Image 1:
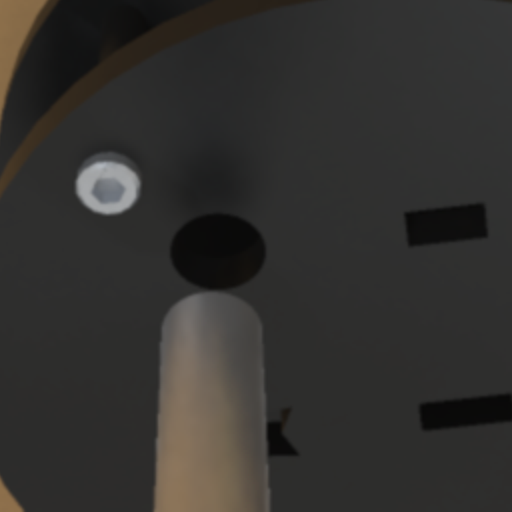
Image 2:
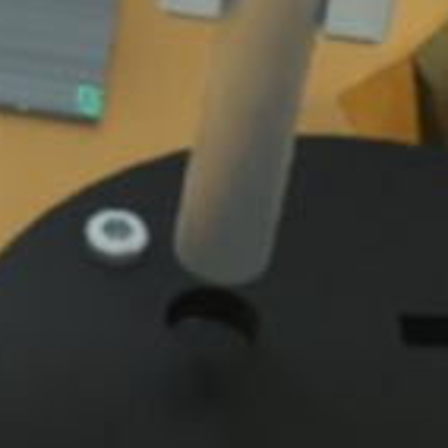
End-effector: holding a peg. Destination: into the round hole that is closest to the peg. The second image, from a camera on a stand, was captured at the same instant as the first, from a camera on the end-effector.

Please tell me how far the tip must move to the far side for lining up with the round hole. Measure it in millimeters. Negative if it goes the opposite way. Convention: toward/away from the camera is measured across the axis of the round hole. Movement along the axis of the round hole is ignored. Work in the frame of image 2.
0.3
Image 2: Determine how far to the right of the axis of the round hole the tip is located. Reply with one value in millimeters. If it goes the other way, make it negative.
-0.6
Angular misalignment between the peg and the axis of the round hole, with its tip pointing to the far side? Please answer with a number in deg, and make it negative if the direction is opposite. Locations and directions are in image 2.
0
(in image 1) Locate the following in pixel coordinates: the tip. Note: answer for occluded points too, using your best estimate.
(212, 324)
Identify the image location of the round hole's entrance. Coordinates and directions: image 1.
(218, 252)
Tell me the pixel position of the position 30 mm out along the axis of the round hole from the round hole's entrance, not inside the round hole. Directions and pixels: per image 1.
(219, 498)
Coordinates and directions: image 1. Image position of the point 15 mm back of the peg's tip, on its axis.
(212, 450)
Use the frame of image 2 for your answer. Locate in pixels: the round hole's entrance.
(213, 322)
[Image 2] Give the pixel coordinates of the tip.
(220, 255)
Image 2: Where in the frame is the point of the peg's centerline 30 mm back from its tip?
(265, 32)
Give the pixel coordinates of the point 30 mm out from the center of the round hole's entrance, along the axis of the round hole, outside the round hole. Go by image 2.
(256, 108)
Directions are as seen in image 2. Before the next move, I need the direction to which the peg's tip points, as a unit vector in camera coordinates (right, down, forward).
[-0.05, 0.71, 0.70]
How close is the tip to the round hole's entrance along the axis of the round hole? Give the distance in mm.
9.8 mm
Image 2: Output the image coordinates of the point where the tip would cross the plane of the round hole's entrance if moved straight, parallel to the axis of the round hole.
(206, 323)
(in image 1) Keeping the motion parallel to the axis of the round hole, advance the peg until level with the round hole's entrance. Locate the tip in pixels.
(212, 254)
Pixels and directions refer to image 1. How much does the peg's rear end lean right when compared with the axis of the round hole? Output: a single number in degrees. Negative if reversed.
0
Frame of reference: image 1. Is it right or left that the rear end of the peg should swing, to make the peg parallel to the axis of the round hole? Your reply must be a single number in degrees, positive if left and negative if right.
0
